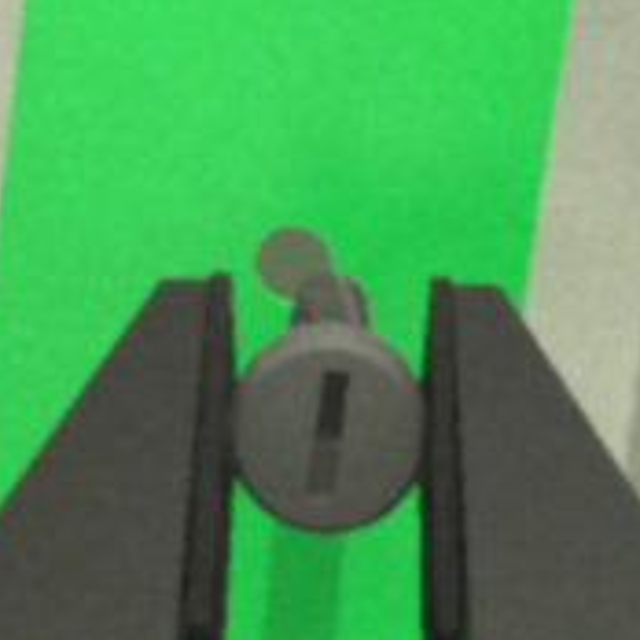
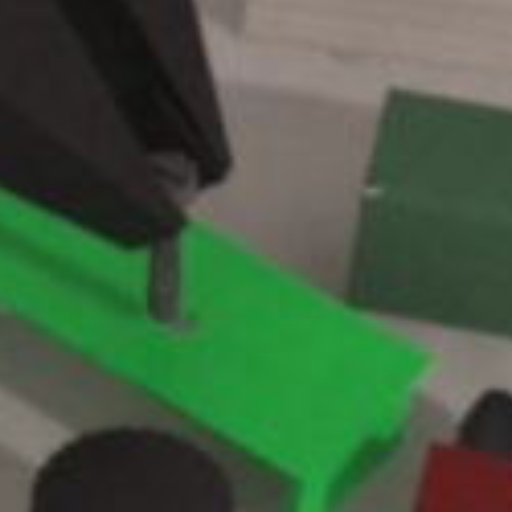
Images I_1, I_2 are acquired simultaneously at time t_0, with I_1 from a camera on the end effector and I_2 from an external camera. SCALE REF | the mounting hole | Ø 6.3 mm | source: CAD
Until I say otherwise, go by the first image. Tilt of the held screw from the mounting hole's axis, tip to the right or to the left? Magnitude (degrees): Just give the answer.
left, 6°
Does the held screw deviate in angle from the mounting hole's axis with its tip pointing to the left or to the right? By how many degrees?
left, 6°
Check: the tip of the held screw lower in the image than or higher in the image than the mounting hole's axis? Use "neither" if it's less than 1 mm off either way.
lower
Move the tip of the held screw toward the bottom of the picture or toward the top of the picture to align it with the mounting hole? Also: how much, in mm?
up, 2.7 mm
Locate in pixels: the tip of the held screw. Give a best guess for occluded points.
(330, 308)
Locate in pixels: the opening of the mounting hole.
(292, 265)
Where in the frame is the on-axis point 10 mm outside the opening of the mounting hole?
(275, 287)
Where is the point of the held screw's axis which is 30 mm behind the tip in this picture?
(328, 405)
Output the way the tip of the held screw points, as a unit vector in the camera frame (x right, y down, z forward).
[0.01, -0.10, 1.00]
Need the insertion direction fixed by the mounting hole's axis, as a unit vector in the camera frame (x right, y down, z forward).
[0.11, -0.09, 0.99]
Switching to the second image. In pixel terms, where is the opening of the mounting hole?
(182, 321)
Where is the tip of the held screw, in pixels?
(163, 312)
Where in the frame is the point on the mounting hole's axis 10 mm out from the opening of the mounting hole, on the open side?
(186, 282)
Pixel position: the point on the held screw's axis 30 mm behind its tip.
(165, 202)
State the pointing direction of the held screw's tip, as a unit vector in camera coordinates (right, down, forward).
[0.02, 0.53, 0.85]
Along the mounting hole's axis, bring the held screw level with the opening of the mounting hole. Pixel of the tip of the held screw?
(162, 326)
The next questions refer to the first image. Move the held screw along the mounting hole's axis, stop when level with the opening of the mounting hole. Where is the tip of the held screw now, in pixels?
(335, 299)
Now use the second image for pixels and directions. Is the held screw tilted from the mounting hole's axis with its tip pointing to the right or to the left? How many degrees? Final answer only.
right, 3°
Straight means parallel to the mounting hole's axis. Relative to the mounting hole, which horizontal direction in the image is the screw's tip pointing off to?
Right
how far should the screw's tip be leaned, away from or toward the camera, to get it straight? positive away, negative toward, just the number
-5°
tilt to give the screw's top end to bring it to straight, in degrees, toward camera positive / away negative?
-5°
